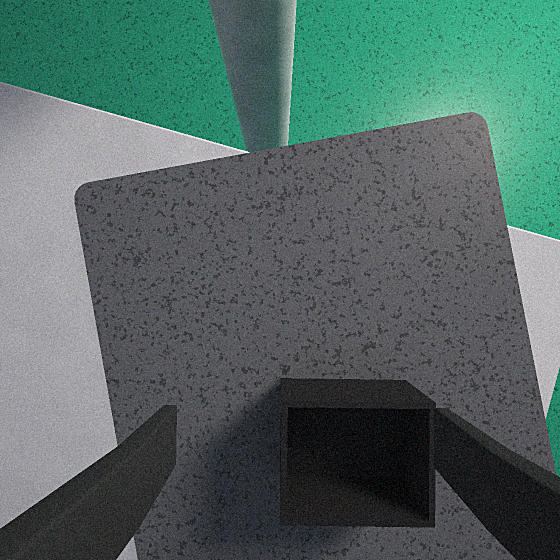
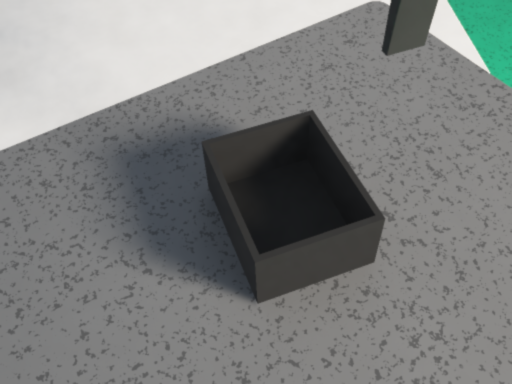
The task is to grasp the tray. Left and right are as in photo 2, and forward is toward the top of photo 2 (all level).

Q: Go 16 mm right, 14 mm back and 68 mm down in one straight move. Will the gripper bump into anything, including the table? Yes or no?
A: No
